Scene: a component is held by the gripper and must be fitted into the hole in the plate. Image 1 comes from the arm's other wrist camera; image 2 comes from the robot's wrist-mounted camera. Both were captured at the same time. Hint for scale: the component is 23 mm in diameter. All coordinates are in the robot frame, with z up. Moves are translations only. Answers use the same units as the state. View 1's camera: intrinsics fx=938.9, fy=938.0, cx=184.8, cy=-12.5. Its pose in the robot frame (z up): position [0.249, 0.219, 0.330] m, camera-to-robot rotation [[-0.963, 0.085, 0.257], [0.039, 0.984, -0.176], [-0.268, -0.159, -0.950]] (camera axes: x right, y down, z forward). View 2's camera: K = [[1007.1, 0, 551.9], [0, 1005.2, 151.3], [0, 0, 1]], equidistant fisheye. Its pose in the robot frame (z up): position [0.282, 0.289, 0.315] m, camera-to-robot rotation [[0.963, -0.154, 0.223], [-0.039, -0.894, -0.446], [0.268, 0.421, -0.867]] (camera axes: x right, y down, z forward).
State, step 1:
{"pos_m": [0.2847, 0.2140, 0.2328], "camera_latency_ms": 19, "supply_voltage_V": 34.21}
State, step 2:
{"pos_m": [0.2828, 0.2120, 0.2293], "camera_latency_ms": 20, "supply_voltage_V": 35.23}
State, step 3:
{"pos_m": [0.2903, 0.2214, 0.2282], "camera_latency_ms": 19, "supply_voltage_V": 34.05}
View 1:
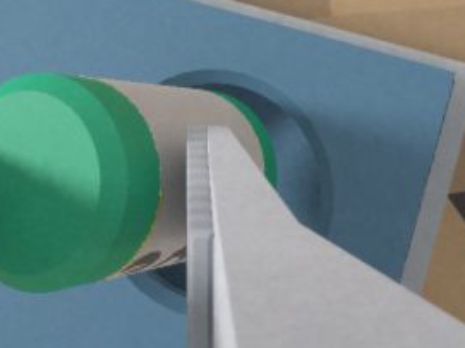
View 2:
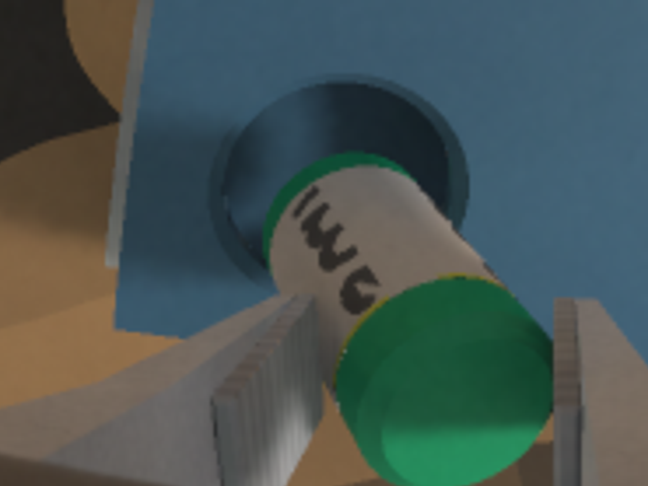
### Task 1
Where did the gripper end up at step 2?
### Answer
[0.2828, 0.2120, 0.2293]

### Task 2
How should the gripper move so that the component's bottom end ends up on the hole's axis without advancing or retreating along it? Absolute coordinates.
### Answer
[0.2908, 0.2245, 0.2282]

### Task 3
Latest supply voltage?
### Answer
34.05 V

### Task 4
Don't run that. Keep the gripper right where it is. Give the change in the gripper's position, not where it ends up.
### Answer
[0.0000, 0.0000, 0.0000]
